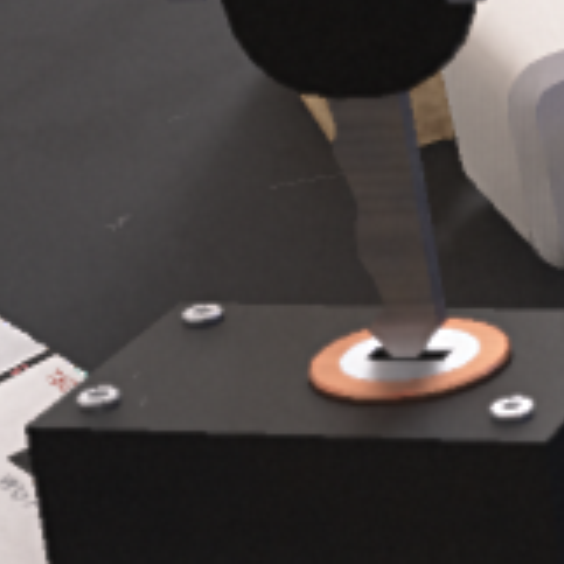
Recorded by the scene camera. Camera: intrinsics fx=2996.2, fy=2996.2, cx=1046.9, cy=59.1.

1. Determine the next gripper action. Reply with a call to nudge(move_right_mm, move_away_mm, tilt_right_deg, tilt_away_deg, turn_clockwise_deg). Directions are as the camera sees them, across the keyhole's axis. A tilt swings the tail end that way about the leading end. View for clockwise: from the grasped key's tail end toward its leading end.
nudge(-0.1, 0.0, 2, -1, 0)
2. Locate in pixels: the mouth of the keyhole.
(409, 354)
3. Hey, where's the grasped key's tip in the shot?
(410, 352)
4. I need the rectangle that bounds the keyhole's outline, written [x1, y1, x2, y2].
[362, 347, 456, 362]
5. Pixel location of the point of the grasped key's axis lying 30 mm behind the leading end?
(363, 79)
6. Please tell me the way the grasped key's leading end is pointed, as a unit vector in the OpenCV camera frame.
[0.10, 0.96, 0.28]
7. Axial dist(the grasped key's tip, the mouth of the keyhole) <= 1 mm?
yes
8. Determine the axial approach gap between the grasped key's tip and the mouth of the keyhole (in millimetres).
0.2 mm
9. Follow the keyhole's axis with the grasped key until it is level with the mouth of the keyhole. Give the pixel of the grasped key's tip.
(410, 354)
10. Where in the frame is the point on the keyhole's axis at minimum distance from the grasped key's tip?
(409, 352)
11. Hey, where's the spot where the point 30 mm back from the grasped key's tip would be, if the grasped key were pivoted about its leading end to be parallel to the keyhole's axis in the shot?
(375, 79)
